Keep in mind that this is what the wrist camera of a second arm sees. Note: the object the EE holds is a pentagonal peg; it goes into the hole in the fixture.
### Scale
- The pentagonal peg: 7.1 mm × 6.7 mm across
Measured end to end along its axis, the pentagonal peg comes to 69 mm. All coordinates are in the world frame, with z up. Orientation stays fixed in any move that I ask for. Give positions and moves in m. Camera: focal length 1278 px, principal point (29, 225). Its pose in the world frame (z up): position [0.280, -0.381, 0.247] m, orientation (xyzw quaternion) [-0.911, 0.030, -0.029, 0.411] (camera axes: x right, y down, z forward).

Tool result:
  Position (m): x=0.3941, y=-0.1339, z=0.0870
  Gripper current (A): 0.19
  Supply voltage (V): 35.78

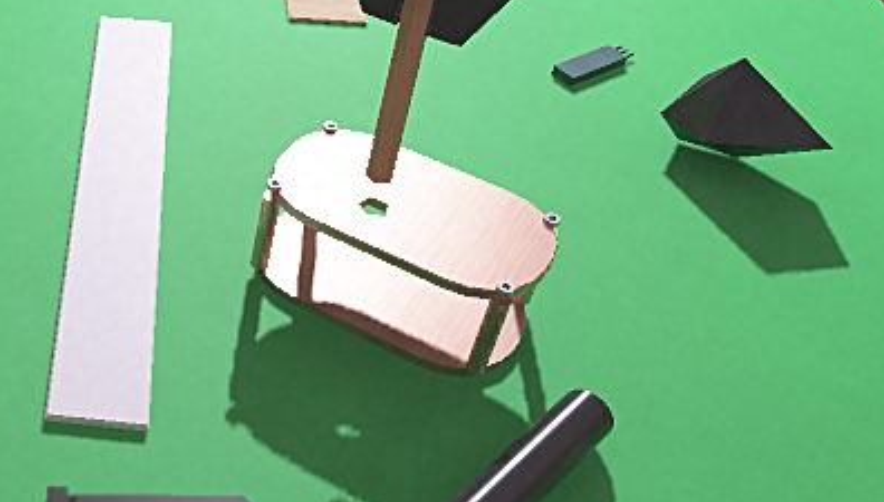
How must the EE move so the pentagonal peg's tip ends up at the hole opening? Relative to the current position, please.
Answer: x=0.0011, y=0.0011, z=-0.0109

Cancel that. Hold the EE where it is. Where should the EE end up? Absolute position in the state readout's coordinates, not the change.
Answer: x=0.3941, y=-0.1339, z=0.0870
